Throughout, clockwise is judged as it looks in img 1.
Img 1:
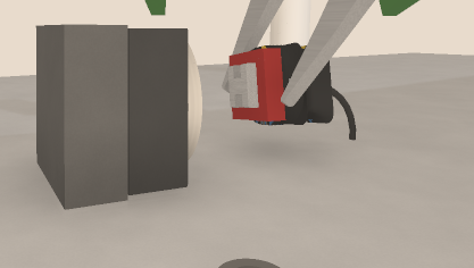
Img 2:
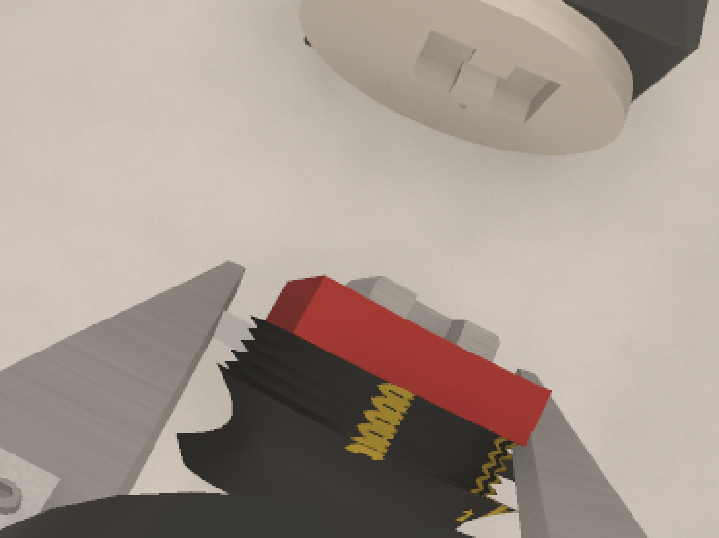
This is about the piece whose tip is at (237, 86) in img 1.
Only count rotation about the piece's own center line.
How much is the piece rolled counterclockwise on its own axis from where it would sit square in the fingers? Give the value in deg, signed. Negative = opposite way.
9
